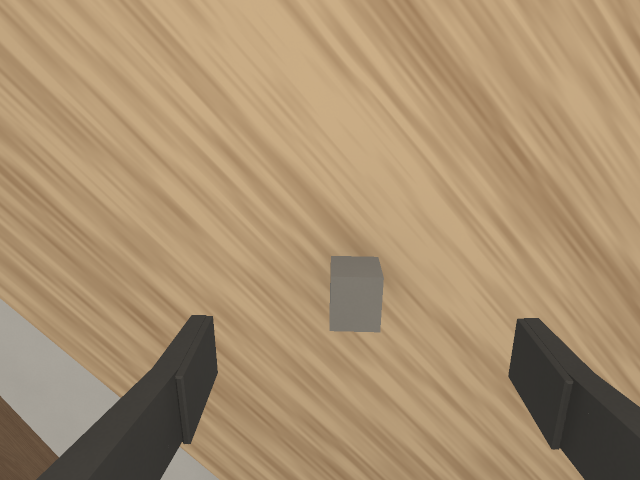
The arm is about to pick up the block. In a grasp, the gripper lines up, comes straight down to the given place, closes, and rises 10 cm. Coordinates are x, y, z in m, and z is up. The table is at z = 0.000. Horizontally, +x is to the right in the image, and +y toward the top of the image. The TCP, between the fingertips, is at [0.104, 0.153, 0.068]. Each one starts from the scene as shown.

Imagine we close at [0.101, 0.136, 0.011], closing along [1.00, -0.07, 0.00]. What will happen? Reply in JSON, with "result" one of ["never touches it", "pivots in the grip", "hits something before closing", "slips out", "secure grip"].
{"result": "secure grip"}

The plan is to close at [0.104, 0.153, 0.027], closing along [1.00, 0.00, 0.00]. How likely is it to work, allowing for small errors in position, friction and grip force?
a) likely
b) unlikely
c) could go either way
b

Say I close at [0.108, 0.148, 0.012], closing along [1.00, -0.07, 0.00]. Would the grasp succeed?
Yes

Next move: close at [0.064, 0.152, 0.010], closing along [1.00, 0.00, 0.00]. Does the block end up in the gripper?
No

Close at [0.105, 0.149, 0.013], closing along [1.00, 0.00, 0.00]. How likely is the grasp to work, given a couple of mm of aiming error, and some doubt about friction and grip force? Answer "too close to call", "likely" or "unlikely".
likely

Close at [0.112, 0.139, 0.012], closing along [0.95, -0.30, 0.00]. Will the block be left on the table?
No

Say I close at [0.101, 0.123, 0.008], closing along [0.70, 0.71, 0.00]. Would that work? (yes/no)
no

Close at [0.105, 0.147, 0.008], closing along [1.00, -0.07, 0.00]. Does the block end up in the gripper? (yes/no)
yes

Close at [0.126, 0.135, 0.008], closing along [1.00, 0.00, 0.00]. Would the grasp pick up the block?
Yes
